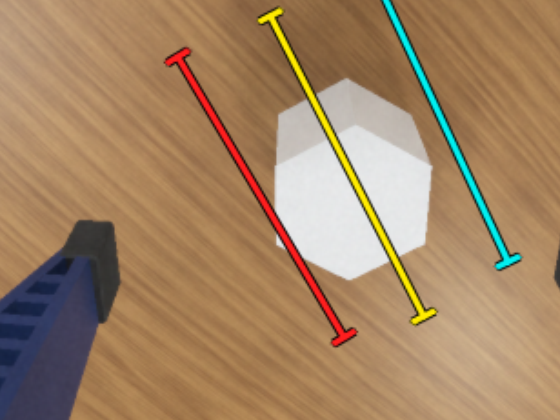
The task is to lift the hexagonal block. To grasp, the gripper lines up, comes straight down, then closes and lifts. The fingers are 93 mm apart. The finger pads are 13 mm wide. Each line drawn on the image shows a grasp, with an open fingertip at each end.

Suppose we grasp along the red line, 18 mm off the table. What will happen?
It slips out as the fingers close.
